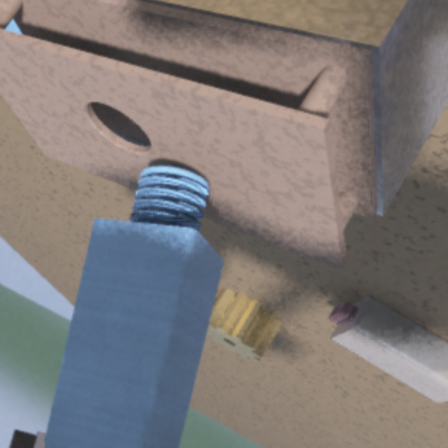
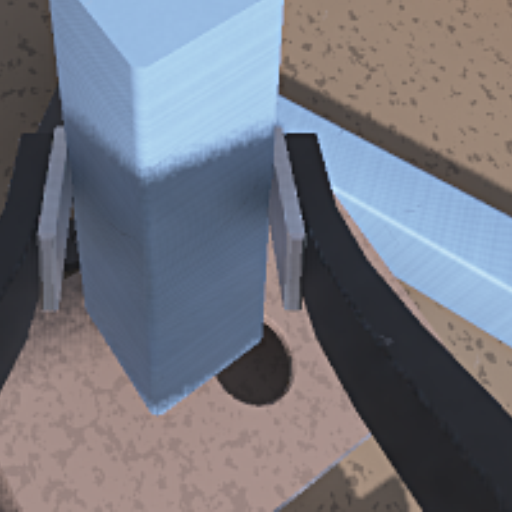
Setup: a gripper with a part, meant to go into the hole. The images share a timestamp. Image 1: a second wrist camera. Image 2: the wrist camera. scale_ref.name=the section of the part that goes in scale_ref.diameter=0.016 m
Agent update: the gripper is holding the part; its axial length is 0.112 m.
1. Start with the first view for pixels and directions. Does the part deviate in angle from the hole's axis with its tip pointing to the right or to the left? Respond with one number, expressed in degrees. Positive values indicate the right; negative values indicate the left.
-19

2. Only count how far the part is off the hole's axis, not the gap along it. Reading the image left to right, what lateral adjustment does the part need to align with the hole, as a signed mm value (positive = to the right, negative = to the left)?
-16.7 mm

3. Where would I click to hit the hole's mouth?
[117, 129]

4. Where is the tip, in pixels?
[175, 179]

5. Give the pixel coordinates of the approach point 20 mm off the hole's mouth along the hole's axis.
[68, 201]

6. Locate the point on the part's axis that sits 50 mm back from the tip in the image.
[122, 403]

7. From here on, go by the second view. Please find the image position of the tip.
[173, 349]

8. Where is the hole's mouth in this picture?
[252, 356]

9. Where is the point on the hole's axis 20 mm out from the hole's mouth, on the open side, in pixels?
[293, 315]

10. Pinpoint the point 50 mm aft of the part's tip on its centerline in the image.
[169, 227]

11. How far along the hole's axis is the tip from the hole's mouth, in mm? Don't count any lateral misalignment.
2.8 mm

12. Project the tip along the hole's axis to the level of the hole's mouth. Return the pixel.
[168, 355]

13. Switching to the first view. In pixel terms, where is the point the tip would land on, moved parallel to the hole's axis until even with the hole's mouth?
[181, 169]

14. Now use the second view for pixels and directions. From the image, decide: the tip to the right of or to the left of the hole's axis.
left

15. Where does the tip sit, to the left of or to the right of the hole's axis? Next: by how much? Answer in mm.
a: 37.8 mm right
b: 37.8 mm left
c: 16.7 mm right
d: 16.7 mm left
d
